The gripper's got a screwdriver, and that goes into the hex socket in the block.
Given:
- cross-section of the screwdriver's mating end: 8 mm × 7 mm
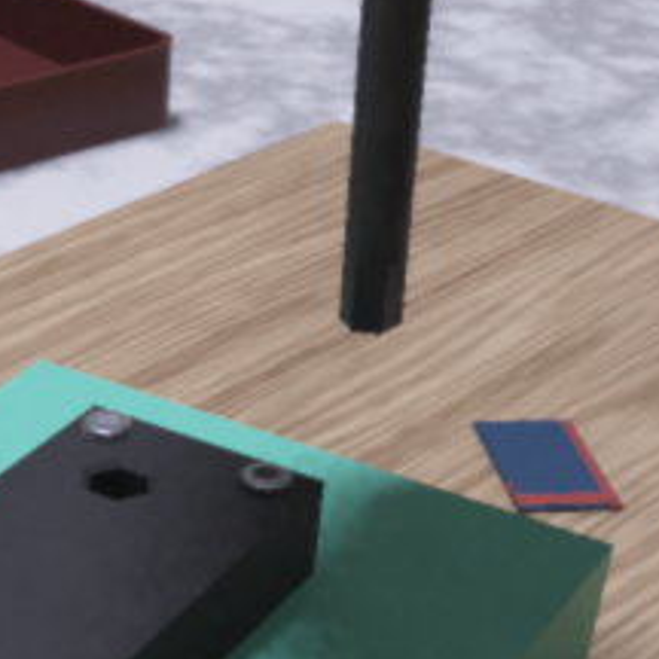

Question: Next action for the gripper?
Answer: Tilt the screwdriver's tail end 2.4 degrees right, pivoting on its bottom. Twist it 17.8 degrees clockwise, as seen from its tail end. Move the screwdriver 30.0 mm left and 21.7 mm closer to the camera. Then guide it straight in.
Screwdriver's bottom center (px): (369, 323)
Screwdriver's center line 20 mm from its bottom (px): (381, 178)
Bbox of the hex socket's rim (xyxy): [88, 462, 149, 495]
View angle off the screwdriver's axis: 63.1 degrees
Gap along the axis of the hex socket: 13.2 mm
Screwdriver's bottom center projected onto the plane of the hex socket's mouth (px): (358, 411)
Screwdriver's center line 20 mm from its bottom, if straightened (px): (388, 178)
